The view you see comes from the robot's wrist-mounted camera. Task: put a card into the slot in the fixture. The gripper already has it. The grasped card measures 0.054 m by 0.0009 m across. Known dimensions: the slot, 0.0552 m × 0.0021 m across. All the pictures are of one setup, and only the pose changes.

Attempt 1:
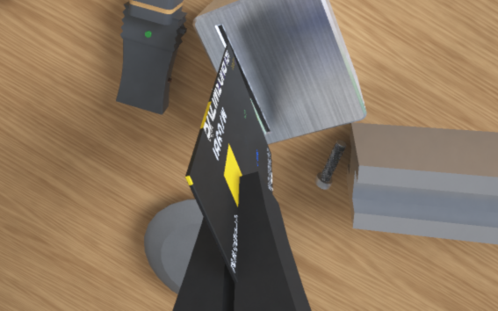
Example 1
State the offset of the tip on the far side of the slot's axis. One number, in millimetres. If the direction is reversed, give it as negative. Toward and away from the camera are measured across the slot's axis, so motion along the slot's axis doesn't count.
2.3
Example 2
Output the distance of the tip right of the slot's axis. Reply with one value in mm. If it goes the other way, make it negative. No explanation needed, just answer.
4.9
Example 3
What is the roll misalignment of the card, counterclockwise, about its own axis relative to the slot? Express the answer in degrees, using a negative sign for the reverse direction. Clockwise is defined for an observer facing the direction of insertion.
-4
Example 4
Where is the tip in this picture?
(250, 100)
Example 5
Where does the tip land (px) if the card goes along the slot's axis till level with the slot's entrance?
(253, 89)
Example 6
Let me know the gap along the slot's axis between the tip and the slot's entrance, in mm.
10.5 mm

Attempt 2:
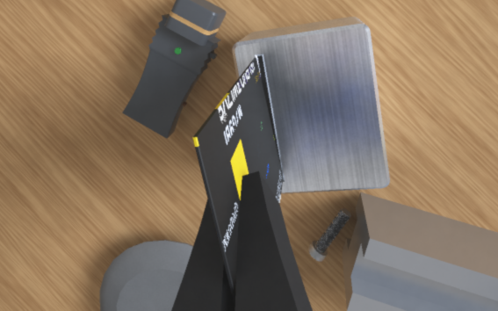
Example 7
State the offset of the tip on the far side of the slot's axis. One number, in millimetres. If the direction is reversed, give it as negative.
-0.1
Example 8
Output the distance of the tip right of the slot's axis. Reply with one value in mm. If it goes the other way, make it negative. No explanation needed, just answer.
-0.6
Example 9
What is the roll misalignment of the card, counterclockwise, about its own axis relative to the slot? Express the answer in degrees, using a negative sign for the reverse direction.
3
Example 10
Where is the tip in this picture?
(269, 119)
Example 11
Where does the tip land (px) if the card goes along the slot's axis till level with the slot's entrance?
(269, 118)
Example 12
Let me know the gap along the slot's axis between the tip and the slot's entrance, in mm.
0.2 mm

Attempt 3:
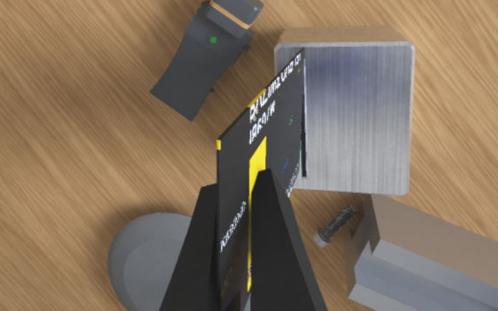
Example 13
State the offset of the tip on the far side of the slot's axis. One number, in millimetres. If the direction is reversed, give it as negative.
-7.6
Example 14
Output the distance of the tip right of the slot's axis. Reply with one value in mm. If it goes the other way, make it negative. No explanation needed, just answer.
-1.1
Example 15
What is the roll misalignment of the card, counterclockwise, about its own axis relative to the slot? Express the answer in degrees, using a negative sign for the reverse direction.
-4
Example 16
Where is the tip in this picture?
(300, 111)
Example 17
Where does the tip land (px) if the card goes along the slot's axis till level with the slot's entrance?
(301, 104)
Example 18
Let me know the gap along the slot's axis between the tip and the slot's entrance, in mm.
7.0 mm

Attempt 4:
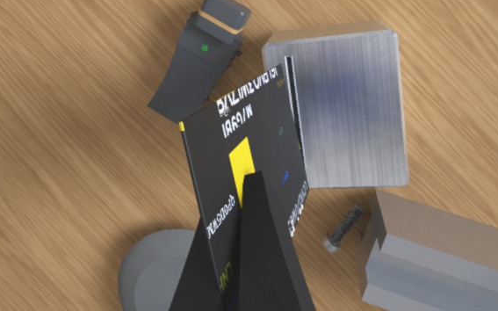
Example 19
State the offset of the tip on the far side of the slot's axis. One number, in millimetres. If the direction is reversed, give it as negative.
0.4
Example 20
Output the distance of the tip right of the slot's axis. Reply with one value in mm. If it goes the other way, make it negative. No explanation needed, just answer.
-0.2
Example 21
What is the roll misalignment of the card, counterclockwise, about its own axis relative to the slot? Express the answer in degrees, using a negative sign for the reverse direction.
6
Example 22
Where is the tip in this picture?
(294, 127)
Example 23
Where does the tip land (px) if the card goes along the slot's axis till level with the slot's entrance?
(295, 119)
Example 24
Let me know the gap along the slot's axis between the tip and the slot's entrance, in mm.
9.0 mm

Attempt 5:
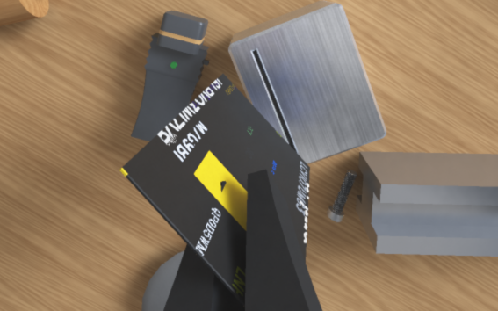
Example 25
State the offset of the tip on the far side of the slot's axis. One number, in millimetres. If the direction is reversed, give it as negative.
0.2
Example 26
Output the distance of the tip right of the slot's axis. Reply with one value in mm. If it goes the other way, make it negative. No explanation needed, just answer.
-5.5
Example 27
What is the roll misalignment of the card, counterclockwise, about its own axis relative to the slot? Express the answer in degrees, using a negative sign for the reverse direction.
22
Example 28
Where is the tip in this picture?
(265, 120)
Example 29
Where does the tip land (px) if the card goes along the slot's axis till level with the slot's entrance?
(264, 106)
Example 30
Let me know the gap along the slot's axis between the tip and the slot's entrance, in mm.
18.7 mm

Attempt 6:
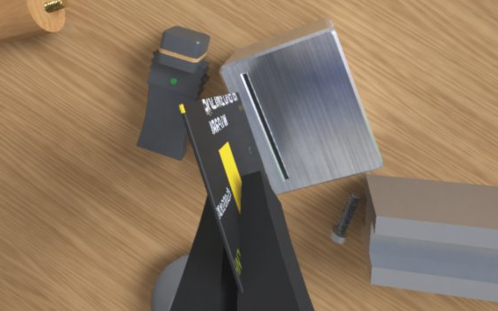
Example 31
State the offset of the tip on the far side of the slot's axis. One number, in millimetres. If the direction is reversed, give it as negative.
4.0
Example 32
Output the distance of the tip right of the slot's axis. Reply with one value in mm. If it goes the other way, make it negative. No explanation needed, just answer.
-0.2
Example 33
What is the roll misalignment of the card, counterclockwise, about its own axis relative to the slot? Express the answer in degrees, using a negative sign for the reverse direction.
0
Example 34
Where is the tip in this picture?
(258, 152)
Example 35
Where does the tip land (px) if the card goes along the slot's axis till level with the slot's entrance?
(263, 135)
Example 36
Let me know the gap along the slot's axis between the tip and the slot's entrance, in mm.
17.0 mm
